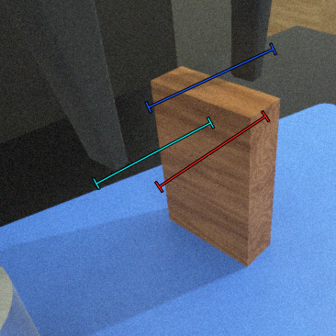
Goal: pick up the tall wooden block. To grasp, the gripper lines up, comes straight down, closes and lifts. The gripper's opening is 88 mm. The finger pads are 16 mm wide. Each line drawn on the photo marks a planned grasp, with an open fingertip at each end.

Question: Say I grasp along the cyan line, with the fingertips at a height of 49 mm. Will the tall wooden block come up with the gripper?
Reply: No
